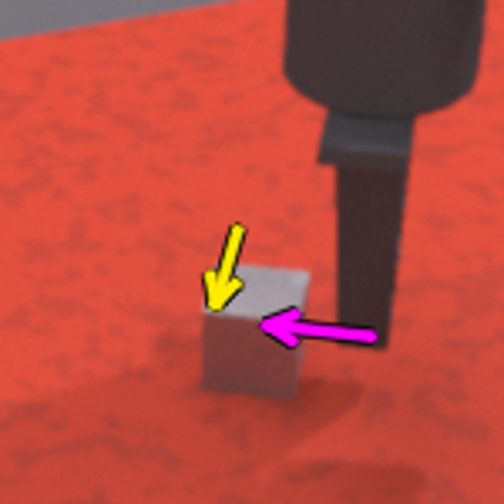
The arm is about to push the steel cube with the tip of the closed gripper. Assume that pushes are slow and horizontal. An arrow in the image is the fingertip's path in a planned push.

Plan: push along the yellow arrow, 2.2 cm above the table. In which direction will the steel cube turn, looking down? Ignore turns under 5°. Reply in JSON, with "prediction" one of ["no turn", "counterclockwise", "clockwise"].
{"prediction": "counterclockwise"}
